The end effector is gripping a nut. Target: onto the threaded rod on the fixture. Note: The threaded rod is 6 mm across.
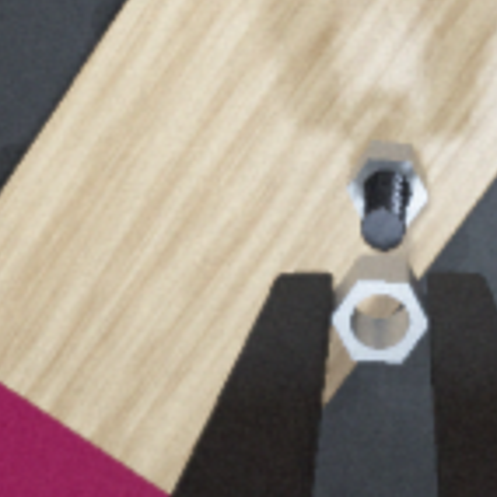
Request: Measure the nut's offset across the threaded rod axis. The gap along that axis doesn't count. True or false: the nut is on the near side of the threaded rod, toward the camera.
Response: False
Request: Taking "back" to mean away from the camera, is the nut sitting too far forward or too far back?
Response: too far back
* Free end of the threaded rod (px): (382, 231)
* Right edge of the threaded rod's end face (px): (405, 234)
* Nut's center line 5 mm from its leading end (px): (380, 321)
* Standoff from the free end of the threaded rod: 0.70 cm
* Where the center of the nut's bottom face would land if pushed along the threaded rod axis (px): (384, 254)
